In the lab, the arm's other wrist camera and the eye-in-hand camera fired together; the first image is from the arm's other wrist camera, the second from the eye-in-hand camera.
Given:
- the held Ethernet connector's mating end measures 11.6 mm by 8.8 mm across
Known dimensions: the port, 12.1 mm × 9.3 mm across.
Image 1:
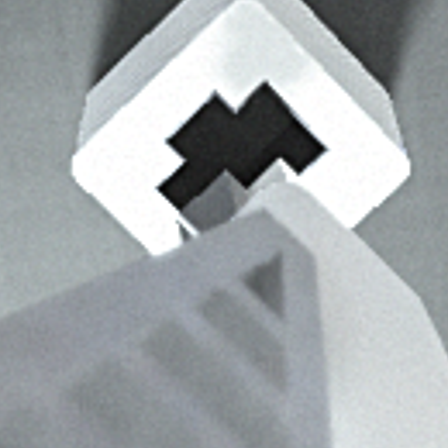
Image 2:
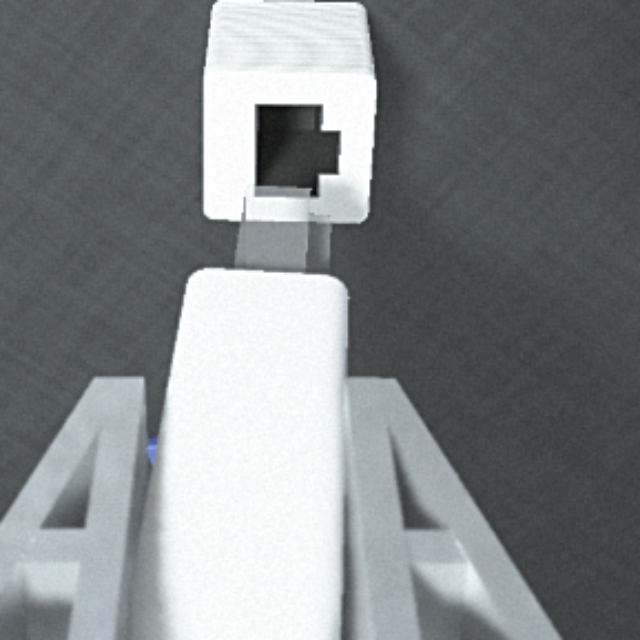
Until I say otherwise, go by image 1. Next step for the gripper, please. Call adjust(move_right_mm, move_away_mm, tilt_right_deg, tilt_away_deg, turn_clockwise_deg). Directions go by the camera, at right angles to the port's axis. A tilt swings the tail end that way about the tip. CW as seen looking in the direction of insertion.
adjust(-0.8, -0.8, -5, 0, 1)
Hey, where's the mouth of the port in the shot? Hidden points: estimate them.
(240, 169)
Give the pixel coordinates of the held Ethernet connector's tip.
(253, 244)
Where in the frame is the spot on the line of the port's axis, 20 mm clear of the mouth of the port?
(243, 256)
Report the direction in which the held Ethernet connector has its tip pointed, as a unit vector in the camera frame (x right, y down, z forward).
[-0.11, -0.46, 0.88]
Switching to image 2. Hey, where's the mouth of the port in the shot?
(287, 151)
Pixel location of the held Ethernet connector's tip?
(277, 229)
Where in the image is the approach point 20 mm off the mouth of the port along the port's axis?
(288, 257)
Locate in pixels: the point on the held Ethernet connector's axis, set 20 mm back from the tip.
(263, 371)
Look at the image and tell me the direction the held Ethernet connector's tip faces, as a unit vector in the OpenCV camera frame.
[0.09, -0.50, 0.86]
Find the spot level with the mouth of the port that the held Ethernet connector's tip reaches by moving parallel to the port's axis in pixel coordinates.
(278, 151)
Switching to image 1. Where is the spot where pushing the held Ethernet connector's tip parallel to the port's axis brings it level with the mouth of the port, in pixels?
(250, 178)
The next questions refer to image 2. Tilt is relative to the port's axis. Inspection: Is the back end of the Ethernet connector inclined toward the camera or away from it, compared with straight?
The back end is inclined 3.4° away from the camera.
